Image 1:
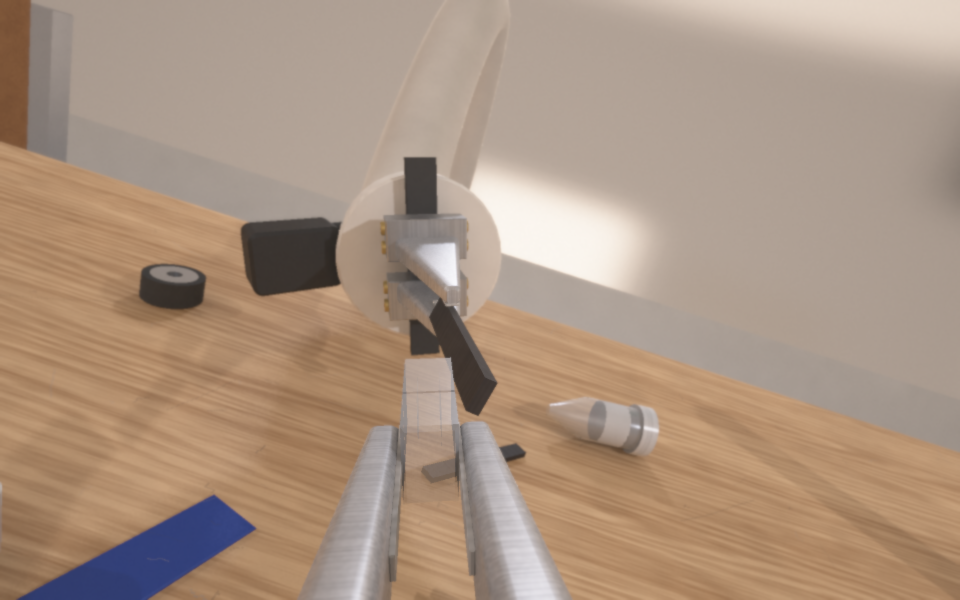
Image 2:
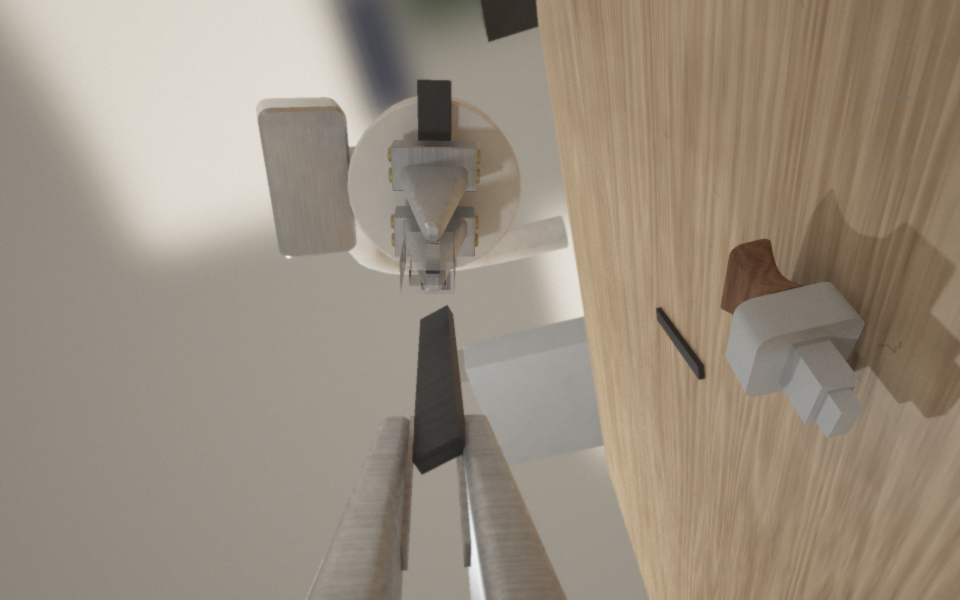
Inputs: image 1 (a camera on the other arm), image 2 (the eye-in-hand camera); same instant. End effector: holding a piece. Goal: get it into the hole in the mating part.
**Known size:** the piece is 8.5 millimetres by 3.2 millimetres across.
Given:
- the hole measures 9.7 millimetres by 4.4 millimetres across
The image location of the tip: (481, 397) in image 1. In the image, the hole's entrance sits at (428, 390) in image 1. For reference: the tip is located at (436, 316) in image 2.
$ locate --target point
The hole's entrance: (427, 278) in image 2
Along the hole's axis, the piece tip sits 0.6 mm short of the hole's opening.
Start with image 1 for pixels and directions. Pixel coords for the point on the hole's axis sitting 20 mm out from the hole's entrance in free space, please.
(427, 352)

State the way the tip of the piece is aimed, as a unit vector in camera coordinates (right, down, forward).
[0.22, 0.29, -0.93]

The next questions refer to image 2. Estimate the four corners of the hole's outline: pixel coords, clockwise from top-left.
(409, 270), (446, 270), (446, 285), (409, 285)

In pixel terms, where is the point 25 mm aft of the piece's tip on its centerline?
(437, 355)

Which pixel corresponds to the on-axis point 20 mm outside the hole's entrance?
(425, 311)

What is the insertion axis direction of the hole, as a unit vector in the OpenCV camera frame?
[-0.07, -0.42, 0.90]

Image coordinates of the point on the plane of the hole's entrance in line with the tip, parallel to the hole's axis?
(436, 315)

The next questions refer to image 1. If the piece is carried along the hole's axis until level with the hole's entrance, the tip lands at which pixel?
(482, 398)

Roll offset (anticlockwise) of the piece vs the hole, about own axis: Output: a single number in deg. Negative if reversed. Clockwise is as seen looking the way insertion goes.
29

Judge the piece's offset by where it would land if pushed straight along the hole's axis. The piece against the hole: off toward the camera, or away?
away

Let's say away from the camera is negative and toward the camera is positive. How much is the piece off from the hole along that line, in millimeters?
-4 mm

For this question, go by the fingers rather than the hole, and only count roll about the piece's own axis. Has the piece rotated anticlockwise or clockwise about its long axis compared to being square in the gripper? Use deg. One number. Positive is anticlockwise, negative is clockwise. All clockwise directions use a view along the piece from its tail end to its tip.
29

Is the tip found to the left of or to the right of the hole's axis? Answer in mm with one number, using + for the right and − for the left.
11

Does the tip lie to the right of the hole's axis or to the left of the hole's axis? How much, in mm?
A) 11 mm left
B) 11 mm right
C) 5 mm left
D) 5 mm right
B

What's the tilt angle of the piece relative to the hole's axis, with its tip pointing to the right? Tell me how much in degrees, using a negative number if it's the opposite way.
7

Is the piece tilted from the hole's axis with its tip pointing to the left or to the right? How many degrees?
Right, 7 deg
